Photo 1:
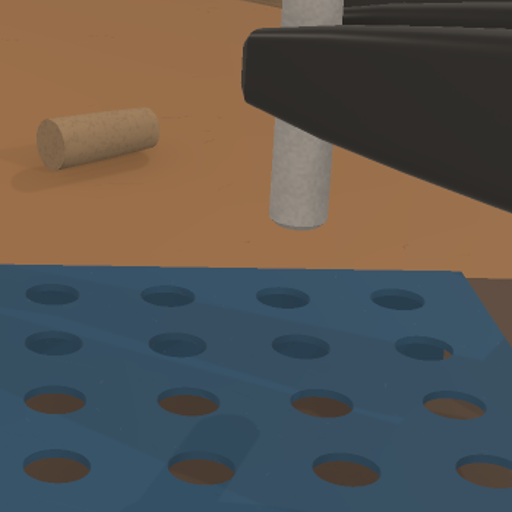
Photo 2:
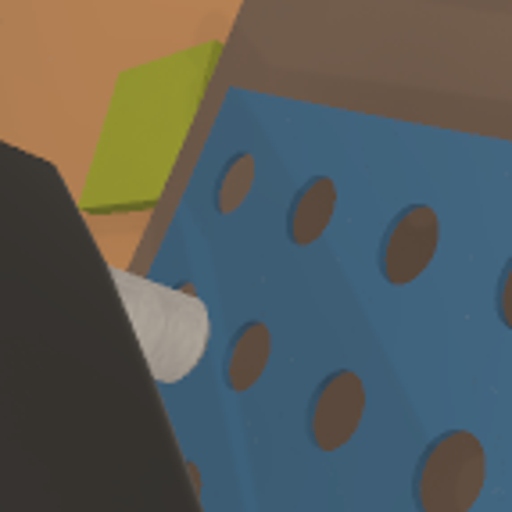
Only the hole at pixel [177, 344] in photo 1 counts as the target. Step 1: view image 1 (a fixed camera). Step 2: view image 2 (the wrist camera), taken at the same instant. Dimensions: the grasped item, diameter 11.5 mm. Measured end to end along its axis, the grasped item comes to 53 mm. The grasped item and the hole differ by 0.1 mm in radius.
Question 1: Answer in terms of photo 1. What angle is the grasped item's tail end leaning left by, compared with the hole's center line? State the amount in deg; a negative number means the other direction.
0
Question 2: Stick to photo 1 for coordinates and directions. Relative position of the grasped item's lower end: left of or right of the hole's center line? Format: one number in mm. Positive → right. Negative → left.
22
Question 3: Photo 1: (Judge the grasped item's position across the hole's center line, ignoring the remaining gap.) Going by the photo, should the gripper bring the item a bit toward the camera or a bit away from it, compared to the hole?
A bit toward the camera, 6 mm.
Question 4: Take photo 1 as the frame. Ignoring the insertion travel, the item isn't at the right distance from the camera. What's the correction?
Bring it closer to the camera.
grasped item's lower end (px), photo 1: (297, 222)
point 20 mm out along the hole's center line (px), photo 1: (181, 251)
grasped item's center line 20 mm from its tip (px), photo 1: (304, 125)
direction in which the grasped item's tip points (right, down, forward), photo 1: [-0.02, 0.96, 0.29]
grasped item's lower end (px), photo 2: (187, 342)
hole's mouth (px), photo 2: (245, 355)
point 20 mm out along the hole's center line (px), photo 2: (140, 320)
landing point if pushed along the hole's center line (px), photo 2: (334, 389)
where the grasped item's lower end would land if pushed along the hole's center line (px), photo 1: (289, 341)
